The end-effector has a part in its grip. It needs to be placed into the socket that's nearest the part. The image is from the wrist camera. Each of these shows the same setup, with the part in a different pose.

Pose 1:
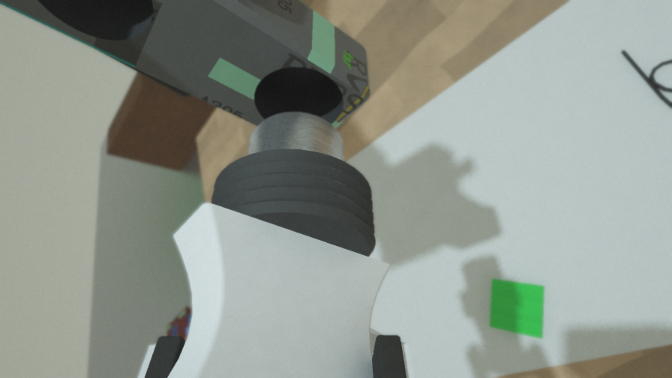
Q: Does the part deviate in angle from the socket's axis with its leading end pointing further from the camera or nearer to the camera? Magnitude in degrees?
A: further, 1°
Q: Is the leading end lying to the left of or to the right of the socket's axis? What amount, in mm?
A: 0 mm

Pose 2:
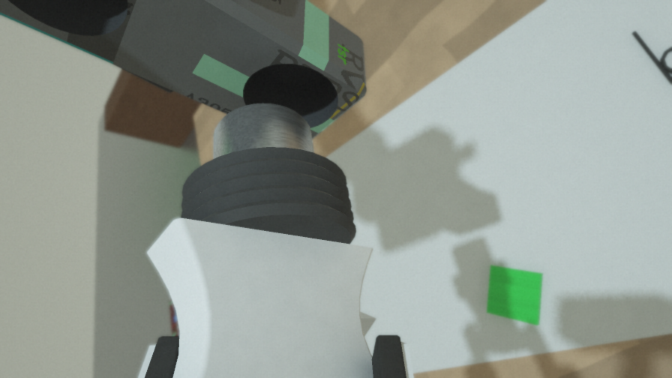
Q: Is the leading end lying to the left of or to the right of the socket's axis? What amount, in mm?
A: left, 8 mm

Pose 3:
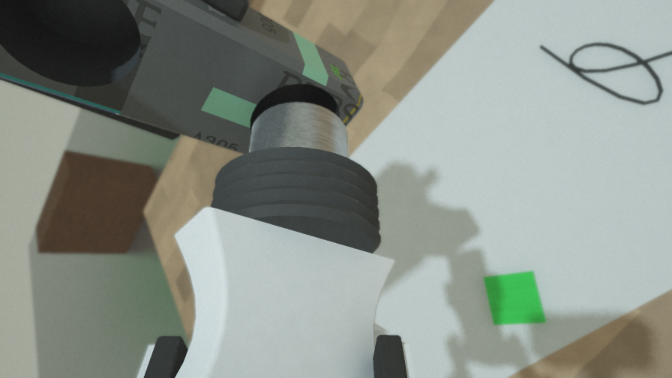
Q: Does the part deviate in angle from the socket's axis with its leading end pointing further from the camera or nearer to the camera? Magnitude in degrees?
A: nearer, 8°

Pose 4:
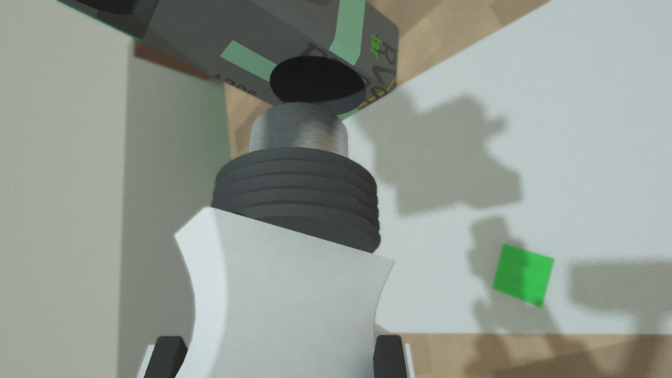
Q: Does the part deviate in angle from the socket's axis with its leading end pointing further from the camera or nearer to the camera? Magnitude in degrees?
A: further, 9°
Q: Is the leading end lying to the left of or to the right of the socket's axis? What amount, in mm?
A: left, 3 mm

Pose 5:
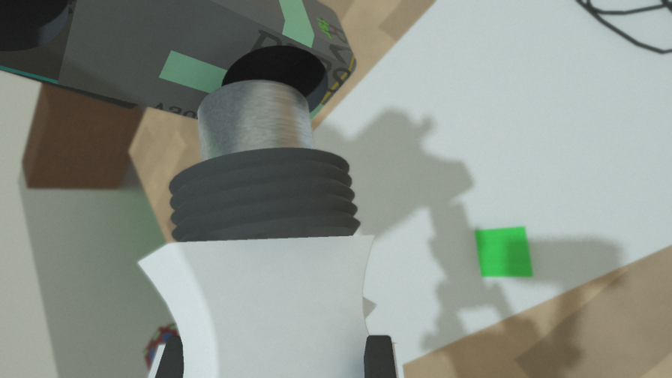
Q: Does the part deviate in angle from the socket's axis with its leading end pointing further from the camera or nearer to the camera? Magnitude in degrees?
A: nearer, 14°
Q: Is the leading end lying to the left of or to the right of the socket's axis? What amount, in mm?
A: left, 7 mm

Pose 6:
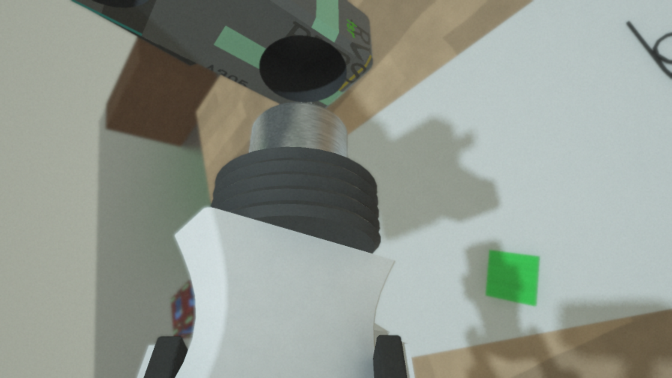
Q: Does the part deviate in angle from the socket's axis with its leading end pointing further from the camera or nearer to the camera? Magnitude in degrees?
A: 0°
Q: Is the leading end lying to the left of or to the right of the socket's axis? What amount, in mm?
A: 0 mm

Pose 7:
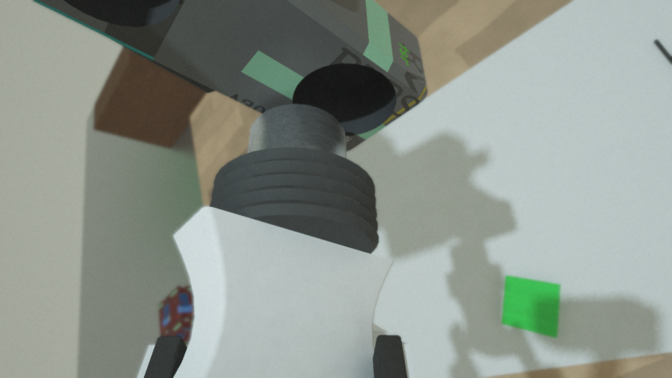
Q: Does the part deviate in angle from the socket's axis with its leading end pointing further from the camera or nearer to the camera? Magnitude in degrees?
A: further, 1°
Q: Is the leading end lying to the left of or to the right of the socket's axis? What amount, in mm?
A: left, 14 mm

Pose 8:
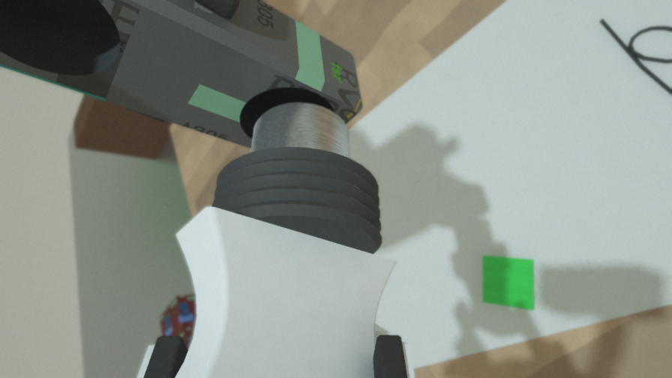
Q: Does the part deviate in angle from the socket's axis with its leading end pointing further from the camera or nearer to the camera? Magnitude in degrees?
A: 0°
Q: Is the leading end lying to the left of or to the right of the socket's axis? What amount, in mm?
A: right, 4 mm
